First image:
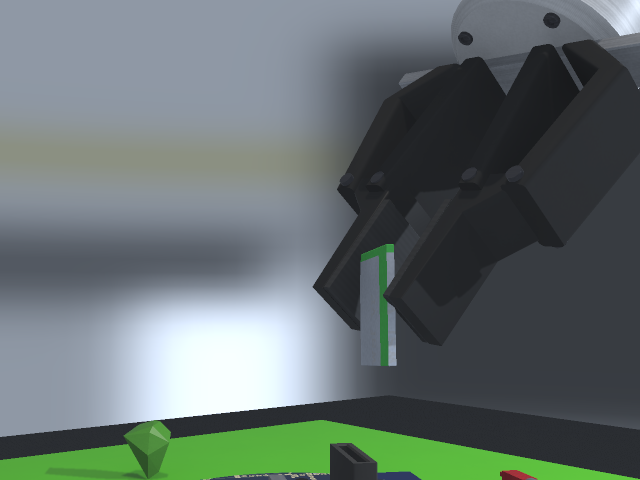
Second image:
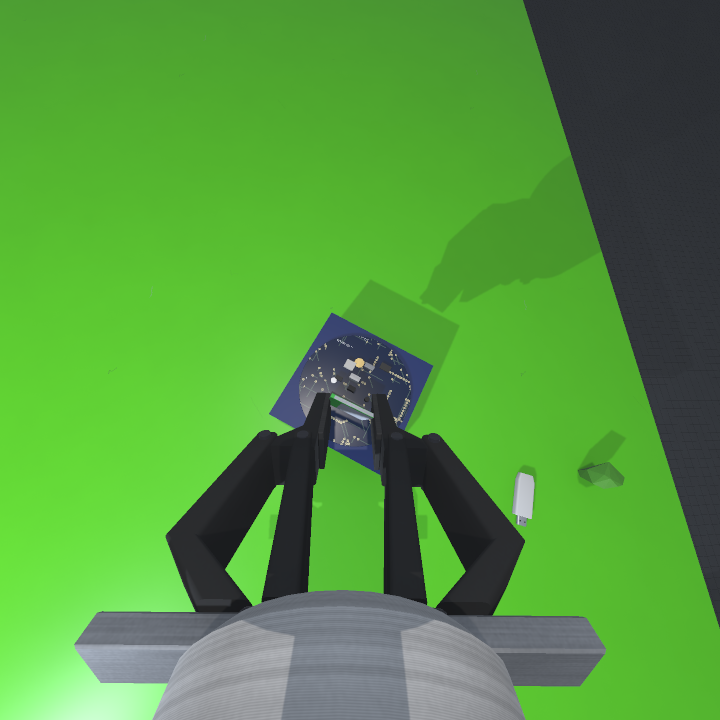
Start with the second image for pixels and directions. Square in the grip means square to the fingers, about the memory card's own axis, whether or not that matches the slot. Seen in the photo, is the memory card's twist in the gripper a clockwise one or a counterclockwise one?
It's a clockwise twist.
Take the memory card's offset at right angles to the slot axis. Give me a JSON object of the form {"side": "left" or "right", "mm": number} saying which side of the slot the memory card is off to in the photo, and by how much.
{"side": "left", "mm": 3.1}
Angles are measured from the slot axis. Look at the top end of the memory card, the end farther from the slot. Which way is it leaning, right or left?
Right
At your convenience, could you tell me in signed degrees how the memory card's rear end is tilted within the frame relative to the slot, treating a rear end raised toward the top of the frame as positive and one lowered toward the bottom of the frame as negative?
-2.3°
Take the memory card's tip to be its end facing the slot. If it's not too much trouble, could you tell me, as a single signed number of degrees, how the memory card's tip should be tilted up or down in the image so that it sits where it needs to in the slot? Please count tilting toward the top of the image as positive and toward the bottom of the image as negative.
-2.3°
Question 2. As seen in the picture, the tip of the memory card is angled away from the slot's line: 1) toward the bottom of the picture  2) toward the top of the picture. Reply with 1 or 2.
2
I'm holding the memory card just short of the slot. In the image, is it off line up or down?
down
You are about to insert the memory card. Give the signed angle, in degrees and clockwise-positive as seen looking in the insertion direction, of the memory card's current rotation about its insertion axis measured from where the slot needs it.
-3.0°
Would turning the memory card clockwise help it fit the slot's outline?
Yes.
